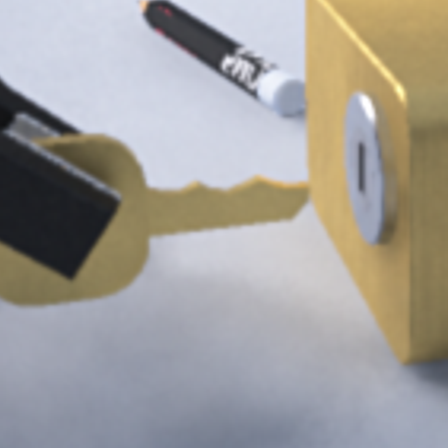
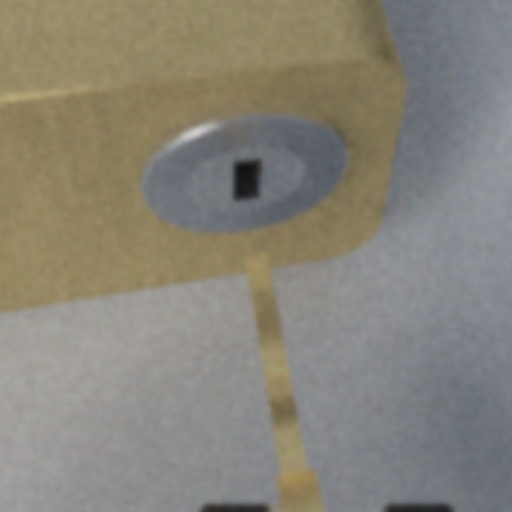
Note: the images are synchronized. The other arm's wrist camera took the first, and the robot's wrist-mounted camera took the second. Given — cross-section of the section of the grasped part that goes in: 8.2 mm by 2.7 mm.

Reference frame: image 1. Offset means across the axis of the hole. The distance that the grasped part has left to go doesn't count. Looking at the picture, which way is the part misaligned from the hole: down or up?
Down

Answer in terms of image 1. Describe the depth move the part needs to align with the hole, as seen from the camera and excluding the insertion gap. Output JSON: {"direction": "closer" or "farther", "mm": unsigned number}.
{"direction": "closer", "mm": 1.3}

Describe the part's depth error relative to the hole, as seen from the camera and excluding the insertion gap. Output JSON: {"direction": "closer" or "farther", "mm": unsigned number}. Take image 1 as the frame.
{"direction": "farther", "mm": 1.3}
